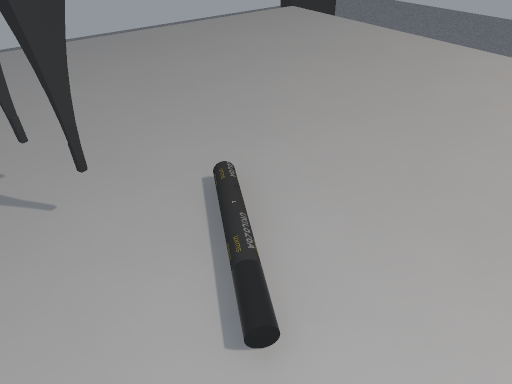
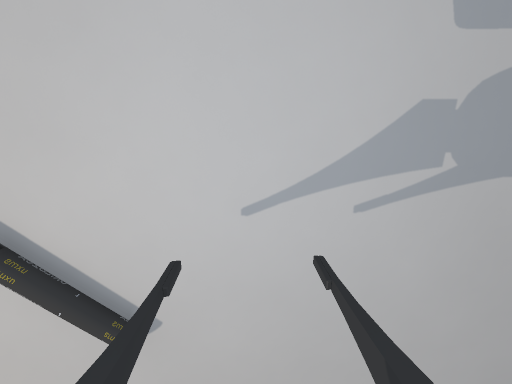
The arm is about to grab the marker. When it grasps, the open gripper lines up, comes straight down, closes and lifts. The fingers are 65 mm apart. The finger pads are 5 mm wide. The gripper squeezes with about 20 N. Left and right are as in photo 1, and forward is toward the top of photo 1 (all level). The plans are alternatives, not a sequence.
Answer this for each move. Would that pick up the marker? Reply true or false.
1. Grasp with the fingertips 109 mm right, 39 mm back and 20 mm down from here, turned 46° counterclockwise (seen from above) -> false
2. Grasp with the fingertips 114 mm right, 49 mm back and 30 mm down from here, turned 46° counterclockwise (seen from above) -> true
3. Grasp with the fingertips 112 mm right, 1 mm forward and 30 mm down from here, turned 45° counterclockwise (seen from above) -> true
